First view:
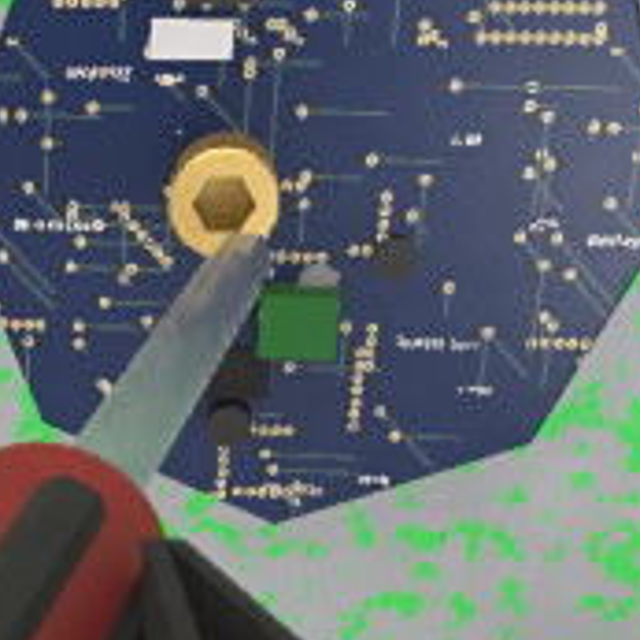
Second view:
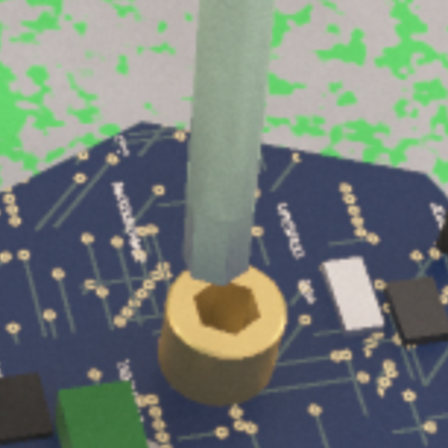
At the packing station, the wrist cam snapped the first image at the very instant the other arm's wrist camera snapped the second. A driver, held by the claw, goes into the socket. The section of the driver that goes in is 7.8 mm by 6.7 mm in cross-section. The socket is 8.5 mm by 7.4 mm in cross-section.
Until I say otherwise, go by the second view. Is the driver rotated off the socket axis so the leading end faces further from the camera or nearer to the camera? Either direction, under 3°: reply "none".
Nearer
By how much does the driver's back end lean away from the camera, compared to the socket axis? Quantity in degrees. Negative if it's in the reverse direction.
+9
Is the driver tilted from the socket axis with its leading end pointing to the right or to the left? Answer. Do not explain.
Right
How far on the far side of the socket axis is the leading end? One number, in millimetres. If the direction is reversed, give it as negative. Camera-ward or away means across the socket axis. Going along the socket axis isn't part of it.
-4.0
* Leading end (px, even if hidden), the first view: (244, 258)
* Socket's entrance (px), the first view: (224, 204)
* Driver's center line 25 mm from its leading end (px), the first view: (204, 319)
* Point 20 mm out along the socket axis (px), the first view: (223, 245)
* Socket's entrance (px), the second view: (226, 306)
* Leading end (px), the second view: (215, 266)
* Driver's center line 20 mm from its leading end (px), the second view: (226, 125)
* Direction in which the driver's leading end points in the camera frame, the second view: [-0.01, 0.64, 0.76]
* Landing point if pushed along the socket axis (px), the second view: (202, 329)
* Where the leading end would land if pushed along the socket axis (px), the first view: (243, 233)
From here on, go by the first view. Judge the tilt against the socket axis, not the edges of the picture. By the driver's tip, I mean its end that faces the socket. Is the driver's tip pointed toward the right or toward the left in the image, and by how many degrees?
Toward the right, 11°
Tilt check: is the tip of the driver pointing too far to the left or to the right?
right
